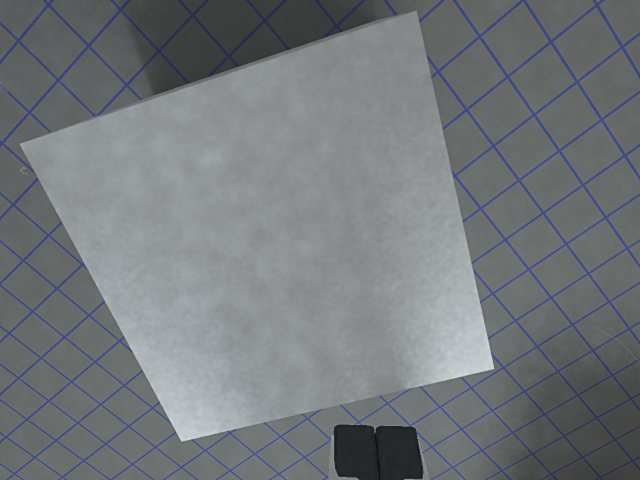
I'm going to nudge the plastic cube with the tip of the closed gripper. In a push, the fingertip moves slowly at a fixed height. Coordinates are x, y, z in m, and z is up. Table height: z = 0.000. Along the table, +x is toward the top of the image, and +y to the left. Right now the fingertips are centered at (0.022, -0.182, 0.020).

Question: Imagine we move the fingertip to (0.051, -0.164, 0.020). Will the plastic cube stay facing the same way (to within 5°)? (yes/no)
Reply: no
